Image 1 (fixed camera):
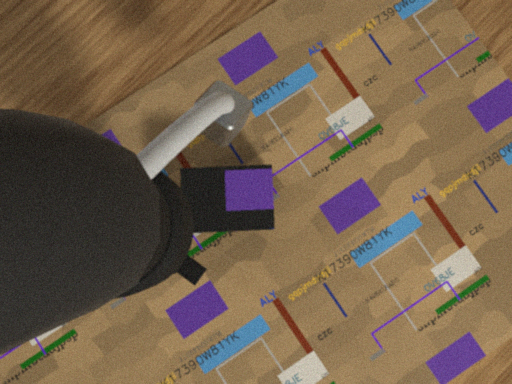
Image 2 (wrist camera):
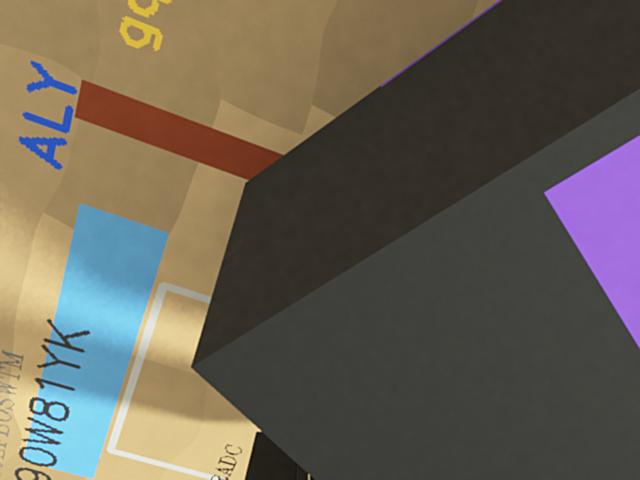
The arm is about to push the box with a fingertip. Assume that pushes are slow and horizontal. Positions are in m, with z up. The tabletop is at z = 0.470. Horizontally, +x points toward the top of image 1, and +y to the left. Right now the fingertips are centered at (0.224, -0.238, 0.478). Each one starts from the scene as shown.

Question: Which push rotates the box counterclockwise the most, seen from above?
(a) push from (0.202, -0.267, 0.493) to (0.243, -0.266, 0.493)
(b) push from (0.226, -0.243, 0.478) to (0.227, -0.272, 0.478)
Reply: (b)

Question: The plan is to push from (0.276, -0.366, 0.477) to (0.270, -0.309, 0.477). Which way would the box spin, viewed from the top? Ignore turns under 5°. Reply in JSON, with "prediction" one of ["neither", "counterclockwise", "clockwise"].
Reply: {"prediction": "counterclockwise"}

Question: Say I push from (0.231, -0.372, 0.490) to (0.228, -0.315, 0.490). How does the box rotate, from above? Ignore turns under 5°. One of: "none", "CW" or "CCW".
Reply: CW

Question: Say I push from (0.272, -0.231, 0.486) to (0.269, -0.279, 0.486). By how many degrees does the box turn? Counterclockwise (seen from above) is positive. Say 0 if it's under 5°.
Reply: -25

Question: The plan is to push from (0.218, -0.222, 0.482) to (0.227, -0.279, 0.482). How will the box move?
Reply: It slides, and turns counterclockwise by about 20° (seen from above).

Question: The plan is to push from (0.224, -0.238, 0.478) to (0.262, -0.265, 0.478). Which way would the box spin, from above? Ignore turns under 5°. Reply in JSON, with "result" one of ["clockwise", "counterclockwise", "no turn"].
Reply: {"result": "clockwise"}

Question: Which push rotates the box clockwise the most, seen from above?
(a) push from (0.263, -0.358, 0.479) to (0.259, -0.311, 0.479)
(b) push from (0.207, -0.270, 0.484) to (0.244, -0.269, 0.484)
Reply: (b)
